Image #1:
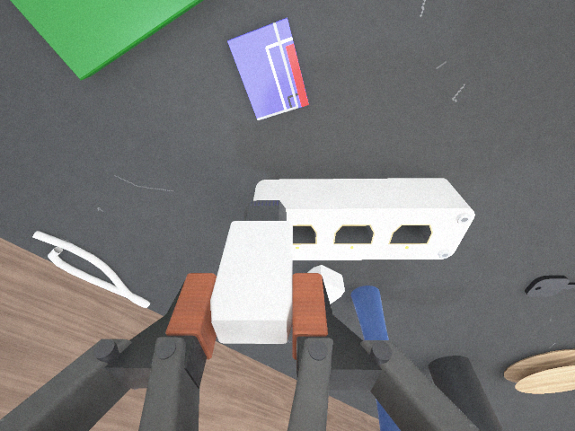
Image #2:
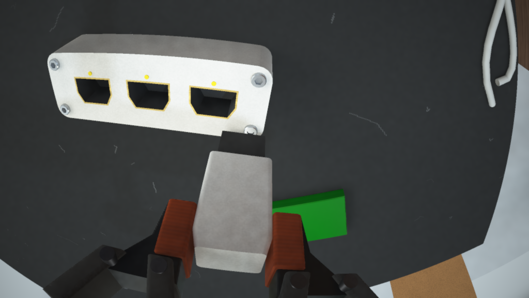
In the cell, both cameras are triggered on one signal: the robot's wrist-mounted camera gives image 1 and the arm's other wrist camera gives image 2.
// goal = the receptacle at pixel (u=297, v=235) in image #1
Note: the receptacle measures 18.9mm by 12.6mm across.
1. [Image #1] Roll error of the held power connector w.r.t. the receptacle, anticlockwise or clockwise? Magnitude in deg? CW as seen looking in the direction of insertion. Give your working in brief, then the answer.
Across its leading end, its midline runs from (245, 211) to (286, 210)
Matched to the receptacle, that would run from (245, 211) to (286, 210)
So it's rolled about 0°
=> 0°
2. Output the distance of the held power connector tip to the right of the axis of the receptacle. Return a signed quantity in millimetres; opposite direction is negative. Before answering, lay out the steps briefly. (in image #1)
Leading end at (265, 211), receptacle at (297, 235)
Gap along the axis ≈ 2.4 mm
Pushed straight in, it lands at (266, 207)
Its miss has a component of 32.2 px to the left
Scale that way ≈ 2.06 px/mm
Offset = 32.2 / 2.06 = 15.6 mm
=> -15.6
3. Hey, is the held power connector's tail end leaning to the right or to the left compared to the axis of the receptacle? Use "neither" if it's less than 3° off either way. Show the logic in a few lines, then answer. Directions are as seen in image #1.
Leading end at (265, 211)
50 mm back along its center line: (253, 312)
If it were straight, that would be at (253, 312)
The difference has a component of 0.0 px to the left
At about 3.23 px/mm, that's 0.0 / 3.23 = 0.0 mm
Its tail end leans asin(0.0 / 50) = 0° that way
=> neither
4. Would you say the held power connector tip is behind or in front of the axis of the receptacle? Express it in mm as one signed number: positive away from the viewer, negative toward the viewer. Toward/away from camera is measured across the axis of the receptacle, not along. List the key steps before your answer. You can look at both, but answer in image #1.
Image #1: leading end at (265, 211), receptacle at (297, 235)
Image #2: leading end at (242, 144), receptacle at (212, 103)
Let g be the gap along the axis, d the offset away from image #1's camera, and s the offset to the right in image #1
s ≈ -15.6 mm
In image #1 it looks -11.3 mm out along the axis: 0.7 g + 0.72 d + 0.06 s = -11.3
In image #2 it looks 13.0 mm out along the axis: 0.53 g - 0.84 d + 0.14 s = 13.0
Solving: g = 2.3 mm, d = -16.6 mm
=> -16.6
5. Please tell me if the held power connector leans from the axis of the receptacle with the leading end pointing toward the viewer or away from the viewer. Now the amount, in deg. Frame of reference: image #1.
0°
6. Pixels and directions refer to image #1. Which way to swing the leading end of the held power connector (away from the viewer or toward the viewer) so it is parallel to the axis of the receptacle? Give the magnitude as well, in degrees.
0°
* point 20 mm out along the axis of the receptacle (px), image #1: (298, 266)
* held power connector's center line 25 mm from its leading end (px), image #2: (237, 185)
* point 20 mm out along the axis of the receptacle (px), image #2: (203, 131)
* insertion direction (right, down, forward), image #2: [0.01, -0.64, 0.77]
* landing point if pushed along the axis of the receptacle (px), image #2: (242, 140)
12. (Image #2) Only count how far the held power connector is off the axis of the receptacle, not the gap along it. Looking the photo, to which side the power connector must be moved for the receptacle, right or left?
Left
